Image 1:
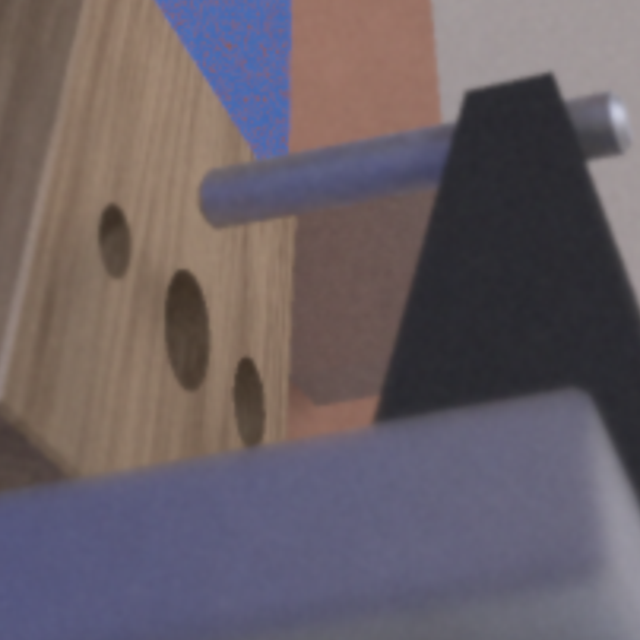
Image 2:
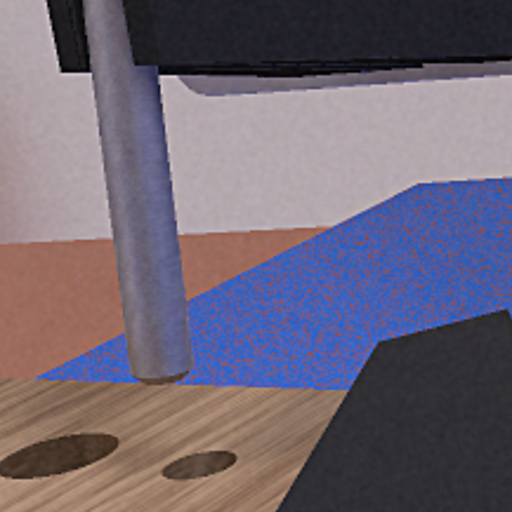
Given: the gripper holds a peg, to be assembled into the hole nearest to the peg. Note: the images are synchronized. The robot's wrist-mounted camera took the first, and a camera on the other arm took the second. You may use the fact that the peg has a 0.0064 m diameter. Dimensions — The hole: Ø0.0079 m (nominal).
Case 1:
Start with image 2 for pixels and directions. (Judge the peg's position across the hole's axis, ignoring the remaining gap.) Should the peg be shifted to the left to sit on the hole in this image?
No

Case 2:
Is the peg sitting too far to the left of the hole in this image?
Yes

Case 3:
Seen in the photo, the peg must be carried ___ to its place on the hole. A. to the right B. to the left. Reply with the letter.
A

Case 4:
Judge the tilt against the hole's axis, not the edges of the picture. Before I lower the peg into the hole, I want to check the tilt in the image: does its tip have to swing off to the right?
Yes

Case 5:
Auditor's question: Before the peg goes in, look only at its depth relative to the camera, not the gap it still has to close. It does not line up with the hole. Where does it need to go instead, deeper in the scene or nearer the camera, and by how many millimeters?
Deeper in the scene, 2 mm

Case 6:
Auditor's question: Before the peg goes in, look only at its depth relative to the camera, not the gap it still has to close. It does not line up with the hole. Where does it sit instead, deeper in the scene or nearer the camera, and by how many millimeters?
Nearer the camera, 2 mm

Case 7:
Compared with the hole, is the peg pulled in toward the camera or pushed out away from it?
Pulled in
